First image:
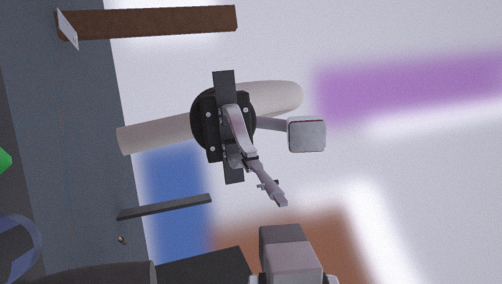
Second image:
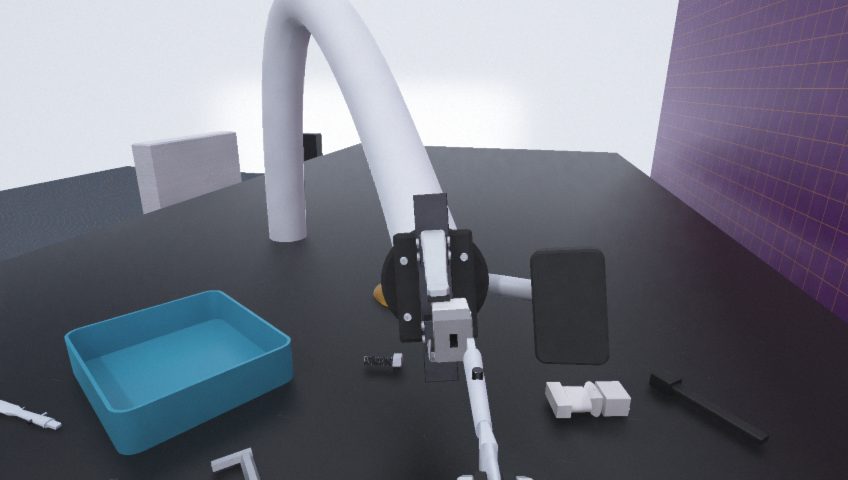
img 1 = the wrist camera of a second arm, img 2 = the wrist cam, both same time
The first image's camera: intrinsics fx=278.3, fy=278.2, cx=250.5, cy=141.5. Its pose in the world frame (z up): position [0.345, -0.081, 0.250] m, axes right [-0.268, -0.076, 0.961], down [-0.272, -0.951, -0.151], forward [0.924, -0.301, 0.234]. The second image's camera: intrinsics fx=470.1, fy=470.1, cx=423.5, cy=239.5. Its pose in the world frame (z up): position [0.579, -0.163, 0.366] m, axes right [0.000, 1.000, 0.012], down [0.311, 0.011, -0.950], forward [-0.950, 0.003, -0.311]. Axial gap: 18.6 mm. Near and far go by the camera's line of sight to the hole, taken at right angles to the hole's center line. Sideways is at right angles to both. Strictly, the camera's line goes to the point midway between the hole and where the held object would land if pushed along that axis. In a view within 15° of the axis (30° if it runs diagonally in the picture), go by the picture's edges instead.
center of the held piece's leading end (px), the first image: [283, 204]
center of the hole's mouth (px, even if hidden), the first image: [279, 239]
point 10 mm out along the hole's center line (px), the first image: [274, 224]
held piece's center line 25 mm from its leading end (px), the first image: [267, 182]
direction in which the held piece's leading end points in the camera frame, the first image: [0.23, 0.26, -0.94]
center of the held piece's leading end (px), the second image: [469, 343]
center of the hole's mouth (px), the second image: [453, 340]
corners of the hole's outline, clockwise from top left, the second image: [449, 334], [457, 333], [458, 347], [450, 347]
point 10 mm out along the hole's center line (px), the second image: [455, 352]
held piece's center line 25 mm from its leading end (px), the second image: [477, 390]
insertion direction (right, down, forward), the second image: [0.00, -0.17, 0.99]
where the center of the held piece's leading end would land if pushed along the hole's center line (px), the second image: [464, 323]
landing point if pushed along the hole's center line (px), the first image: [295, 229]

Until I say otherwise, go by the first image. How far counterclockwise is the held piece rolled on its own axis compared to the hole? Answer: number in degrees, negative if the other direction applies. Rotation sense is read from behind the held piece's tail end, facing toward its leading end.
-5

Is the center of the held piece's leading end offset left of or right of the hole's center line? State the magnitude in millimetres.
7 mm right

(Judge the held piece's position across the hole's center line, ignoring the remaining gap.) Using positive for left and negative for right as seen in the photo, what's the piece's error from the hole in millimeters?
-7 mm

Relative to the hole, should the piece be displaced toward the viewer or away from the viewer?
Away from the viewer

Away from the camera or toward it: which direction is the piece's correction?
Away from the camera.

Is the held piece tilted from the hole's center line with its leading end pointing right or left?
right

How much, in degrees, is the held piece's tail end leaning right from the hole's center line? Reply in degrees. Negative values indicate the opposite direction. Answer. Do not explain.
-6

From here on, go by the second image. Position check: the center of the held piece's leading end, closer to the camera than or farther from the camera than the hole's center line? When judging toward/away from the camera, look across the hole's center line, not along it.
closer

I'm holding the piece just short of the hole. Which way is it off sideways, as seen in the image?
Right.

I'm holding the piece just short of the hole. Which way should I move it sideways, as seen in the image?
Left.

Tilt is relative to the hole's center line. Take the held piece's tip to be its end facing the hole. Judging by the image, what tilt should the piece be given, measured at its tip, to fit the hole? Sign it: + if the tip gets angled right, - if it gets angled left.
-2°
